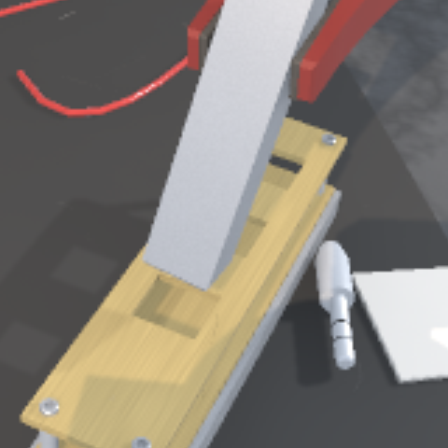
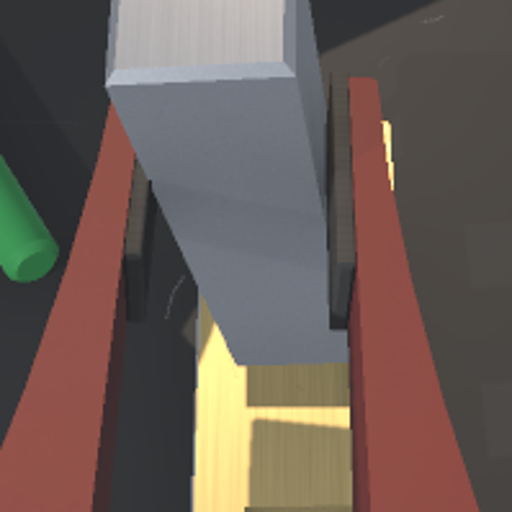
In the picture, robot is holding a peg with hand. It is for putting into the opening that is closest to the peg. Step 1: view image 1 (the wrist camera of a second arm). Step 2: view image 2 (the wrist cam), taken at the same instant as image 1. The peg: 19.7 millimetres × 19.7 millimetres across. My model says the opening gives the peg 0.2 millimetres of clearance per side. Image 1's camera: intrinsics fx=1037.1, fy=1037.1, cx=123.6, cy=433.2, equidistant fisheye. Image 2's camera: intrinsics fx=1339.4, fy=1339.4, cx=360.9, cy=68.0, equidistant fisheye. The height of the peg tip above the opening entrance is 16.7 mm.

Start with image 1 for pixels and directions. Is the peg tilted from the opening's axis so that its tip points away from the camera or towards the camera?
Towards
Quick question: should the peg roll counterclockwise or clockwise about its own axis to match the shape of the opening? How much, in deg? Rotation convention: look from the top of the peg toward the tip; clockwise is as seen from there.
Counterclockwise, 1°
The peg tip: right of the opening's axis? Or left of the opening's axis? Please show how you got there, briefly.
Tip at [186, 264], opening at [176, 305]
Gap along the axis ≈ 16.7 mm
Pushed straight in, it lands at [180, 306]
Its miss has a component of 3.8 px right
Scale that way ≈ 3.45 px/mm
Offset = 3.8 / 3.45 = 1.1 mm
So: Right
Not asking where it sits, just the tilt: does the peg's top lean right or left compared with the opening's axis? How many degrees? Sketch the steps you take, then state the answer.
Tip at [186, 264]
50 mm back along its center line: [241, 106]
If it were straight, that would be at [206, 116]
The difference has a component of 33.6 px right
At about 4.01 px/mm, that's 33.6 / 4.01 = 8.4 mm
Its top leans asin(8.4 / 50) = 10° that way, so its tip points left
So: Right, 10°
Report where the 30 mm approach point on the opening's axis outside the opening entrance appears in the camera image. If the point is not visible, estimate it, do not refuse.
[187, 227]
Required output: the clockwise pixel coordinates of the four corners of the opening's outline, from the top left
[159, 272], [221, 296], [194, 339], [130, 314]
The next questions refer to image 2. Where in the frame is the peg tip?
[294, 311]
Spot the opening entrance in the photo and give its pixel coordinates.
[300, 359]
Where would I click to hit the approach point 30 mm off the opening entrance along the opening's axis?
[301, 268]
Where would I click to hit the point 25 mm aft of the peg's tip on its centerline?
[278, 260]
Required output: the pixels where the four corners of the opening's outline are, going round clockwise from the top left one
[246, 313], [353, 313], [357, 407], [245, 408]
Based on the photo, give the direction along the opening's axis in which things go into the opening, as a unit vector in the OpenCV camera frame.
[-0.04, 0.68, 0.73]
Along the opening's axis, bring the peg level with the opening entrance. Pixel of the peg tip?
[294, 360]
